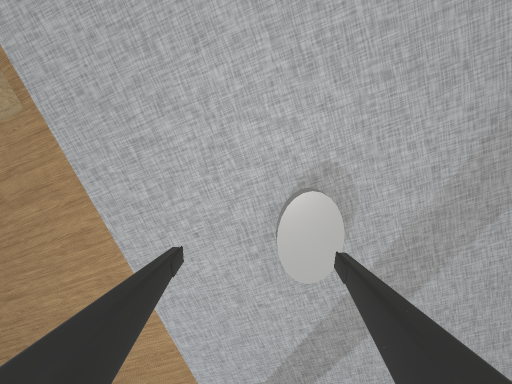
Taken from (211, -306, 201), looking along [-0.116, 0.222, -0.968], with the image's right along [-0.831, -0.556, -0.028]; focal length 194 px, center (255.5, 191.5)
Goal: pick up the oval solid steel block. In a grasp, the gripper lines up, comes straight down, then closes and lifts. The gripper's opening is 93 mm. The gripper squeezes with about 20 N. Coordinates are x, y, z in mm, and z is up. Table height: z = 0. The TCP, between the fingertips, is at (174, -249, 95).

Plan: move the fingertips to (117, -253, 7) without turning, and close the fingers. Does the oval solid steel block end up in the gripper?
Yes.
